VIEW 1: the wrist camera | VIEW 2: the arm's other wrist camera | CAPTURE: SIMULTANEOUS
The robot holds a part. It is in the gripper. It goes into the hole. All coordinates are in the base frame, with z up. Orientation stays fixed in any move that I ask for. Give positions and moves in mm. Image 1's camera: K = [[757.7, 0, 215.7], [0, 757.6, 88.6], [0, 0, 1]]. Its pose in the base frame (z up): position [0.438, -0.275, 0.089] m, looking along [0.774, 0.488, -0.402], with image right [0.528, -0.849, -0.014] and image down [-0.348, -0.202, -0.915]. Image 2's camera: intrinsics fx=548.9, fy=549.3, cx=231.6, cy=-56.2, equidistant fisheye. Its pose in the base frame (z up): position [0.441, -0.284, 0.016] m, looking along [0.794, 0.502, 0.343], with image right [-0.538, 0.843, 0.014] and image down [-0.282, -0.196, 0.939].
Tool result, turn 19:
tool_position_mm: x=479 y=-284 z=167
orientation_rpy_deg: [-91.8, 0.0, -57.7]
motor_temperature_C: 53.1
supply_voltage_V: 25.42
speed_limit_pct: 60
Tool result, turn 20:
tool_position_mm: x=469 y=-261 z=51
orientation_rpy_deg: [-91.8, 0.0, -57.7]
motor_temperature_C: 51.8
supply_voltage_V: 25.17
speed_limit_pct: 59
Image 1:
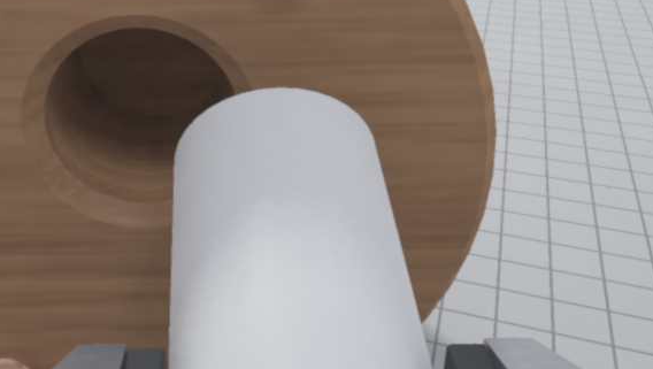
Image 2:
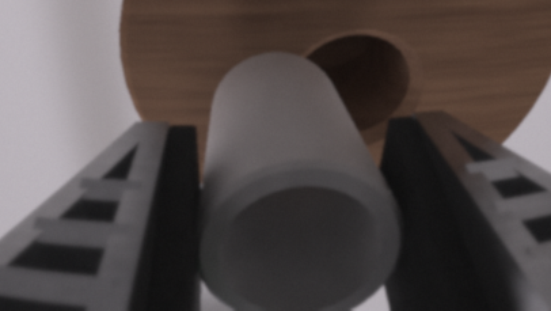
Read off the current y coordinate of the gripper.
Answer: -261 mm

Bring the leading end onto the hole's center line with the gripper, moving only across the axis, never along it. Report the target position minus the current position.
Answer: x=-6 y=9 z=1
